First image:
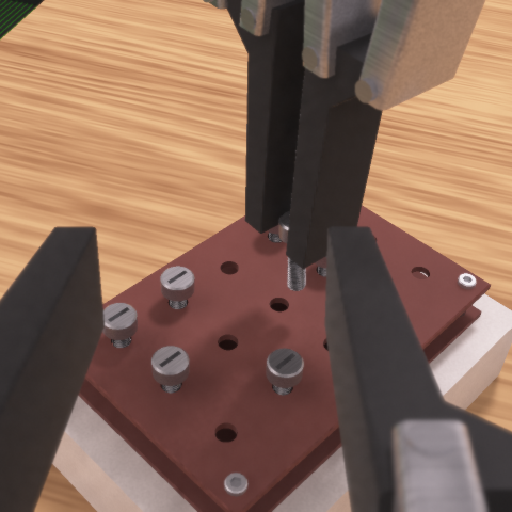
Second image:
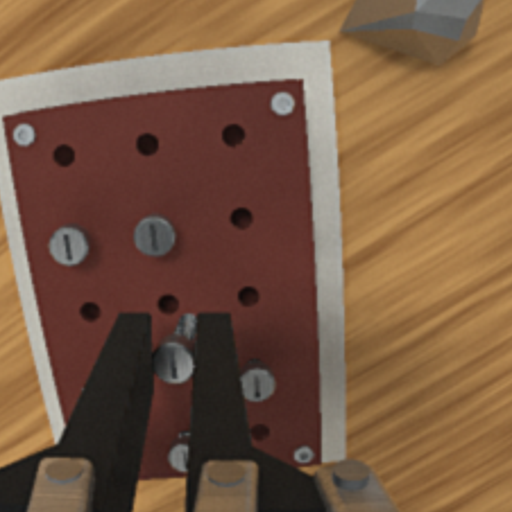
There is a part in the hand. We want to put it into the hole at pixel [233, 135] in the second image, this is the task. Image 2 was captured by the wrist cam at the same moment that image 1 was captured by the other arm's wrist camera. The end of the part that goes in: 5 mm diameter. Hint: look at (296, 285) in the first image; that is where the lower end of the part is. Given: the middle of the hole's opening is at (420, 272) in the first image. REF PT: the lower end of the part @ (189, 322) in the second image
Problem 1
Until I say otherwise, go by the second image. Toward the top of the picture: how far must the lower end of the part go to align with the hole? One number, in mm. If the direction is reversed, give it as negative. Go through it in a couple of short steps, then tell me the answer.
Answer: Leading end at (189, 322), hole at (233, 135)
Gap along the axis ≈ 12.5 mm
Pushed straight in, it lands at (190, 303)
Its miss has a component of 169.1 px toward the bottom of the picture
Scale that way ≈ 3.93 px/mm
Offset = 169.1 / 3.93 = 43.0 mm
=> 43.0
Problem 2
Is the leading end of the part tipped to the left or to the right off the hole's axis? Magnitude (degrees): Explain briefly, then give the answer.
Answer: Leading end at (189, 322)
20 mm back along its center line: (175, 358)
If it were straight, that would be at (185, 359)
The difference has a component of 10.4 px to the left
At about 4.76 px/mm, that's 10.4 / 4.76 = 2.2 mm
Its rear end leans asin(2.2 / 20) = 6° that way, so its leading end points to the right
=> Right, 6 degrees
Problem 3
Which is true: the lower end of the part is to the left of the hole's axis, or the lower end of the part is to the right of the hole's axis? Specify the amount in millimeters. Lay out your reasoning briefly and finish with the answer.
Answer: Leading end at (189, 322), hole at (233, 135)
Gap along the axis ≈ 12.5 mm
Pushed straight in, it lands at (190, 303)
Its miss has a component of 43.1 px to the left
Scale that way ≈ 4.07 px/mm
Offset = 43.1 / 4.07 = 10.6 mm
=> Left, 10.6 mm
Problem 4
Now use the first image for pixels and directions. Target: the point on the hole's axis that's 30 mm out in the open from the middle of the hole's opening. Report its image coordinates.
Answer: (440, 197)
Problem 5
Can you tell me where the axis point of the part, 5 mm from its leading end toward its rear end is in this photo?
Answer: (296, 271)
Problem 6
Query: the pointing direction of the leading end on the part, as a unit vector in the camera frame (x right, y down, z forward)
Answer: [0.02, 0.79, 0.61]
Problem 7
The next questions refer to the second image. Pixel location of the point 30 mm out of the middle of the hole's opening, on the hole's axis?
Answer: (237, 150)
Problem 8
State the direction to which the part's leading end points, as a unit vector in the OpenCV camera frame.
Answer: [0.11, -0.38, 0.92]
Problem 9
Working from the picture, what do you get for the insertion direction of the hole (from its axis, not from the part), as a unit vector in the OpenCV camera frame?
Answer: [0.00, -0.39, 0.92]
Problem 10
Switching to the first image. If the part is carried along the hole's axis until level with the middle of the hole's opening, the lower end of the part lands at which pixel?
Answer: (292, 316)
